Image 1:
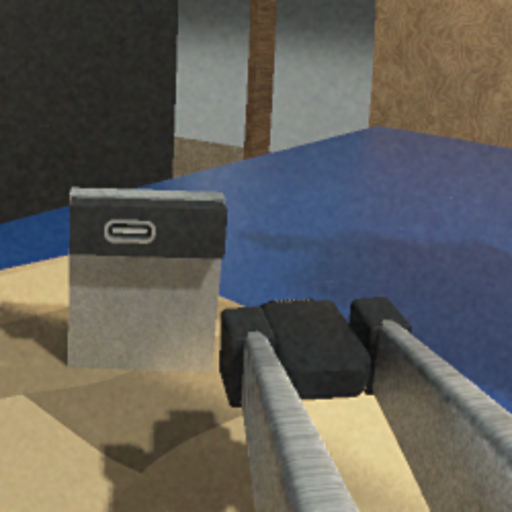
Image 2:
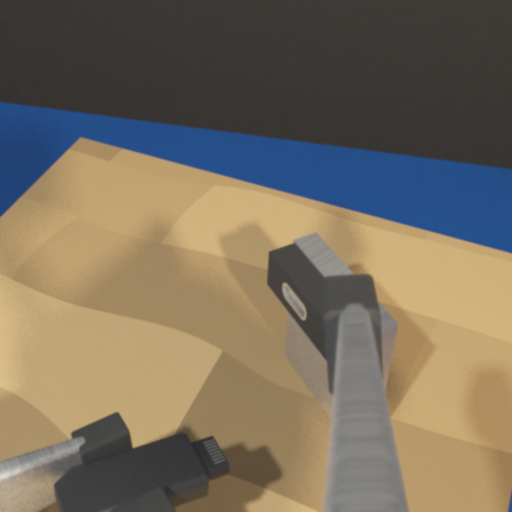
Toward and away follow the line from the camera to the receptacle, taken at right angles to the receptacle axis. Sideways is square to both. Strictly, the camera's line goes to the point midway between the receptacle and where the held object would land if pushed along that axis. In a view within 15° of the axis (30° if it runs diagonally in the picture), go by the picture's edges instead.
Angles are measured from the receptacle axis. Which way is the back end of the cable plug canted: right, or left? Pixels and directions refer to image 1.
It's canted left.

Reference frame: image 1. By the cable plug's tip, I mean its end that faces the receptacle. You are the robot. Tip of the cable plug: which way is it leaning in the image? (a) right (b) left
a

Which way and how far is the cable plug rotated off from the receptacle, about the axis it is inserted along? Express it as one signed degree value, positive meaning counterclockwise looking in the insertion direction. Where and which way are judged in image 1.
+5°

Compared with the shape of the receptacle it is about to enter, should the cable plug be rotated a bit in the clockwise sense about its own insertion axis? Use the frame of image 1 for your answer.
Yes

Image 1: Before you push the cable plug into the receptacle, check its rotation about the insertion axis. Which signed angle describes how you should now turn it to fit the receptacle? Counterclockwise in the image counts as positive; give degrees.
-5°

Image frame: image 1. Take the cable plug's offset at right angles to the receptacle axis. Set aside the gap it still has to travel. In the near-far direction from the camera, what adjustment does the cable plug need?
Move it nearer the camera.

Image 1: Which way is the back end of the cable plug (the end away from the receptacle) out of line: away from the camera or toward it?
Toward it

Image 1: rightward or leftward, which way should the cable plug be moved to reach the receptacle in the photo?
leftward
